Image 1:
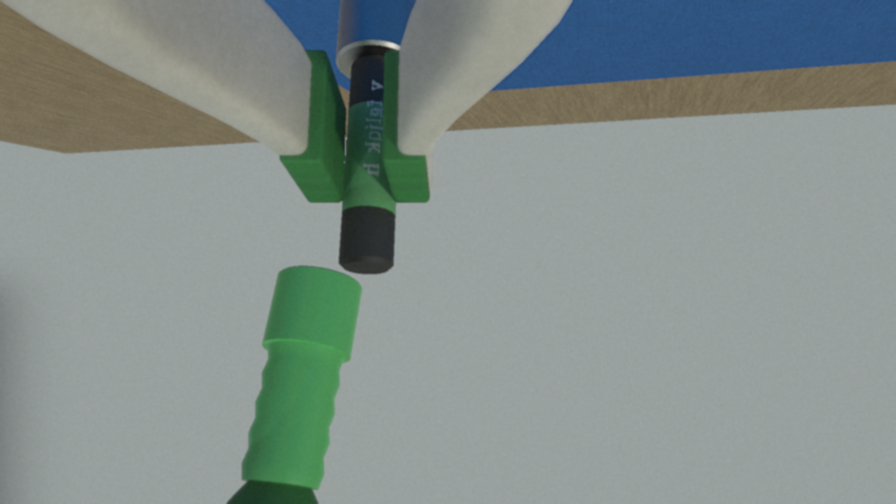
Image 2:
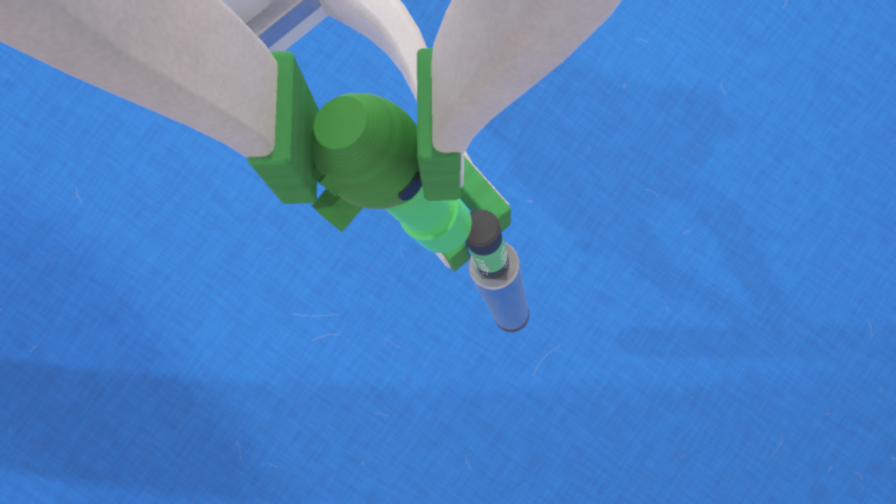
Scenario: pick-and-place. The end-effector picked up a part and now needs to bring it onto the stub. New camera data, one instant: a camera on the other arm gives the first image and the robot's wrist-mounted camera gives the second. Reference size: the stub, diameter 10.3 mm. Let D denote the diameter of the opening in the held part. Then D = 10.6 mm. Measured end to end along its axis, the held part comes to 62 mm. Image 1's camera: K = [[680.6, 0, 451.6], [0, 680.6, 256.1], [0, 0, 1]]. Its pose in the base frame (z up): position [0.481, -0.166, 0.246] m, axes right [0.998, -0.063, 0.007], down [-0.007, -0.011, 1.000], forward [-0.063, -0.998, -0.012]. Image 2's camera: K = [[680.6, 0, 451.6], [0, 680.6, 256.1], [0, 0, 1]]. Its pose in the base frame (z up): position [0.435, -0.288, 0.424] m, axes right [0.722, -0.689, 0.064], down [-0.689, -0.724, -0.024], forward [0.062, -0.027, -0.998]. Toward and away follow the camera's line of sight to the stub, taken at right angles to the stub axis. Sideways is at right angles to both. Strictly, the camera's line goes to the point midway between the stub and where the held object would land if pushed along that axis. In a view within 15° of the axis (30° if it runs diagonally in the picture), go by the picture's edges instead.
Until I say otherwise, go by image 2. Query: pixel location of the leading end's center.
(443, 225)

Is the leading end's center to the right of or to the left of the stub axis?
left

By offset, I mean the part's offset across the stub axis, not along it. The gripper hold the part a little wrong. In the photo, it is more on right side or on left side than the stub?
Left side

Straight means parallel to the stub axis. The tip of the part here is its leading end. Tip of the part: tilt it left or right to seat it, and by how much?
Left by 6.9°

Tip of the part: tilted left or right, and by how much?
Right by 6.9°

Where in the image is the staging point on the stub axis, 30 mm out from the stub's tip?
(466, 189)

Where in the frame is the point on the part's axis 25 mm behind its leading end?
(411, 193)

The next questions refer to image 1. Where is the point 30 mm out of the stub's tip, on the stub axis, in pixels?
(357, 434)

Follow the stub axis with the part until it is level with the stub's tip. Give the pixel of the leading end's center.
(322, 259)

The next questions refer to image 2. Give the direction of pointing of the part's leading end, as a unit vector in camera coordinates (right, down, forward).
[0.27, 0.24, 0.93]

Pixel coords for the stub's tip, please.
(480, 227)

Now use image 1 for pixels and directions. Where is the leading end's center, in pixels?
(320, 281)

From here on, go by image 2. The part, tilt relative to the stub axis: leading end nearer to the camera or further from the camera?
nearer

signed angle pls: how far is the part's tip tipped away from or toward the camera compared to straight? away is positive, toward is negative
-4.0°

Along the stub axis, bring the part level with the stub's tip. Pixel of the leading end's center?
(445, 229)

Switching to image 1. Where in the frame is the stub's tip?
(366, 268)

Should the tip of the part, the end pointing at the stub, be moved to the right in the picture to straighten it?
No

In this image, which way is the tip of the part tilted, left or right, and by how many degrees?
Right, 6.4 degrees
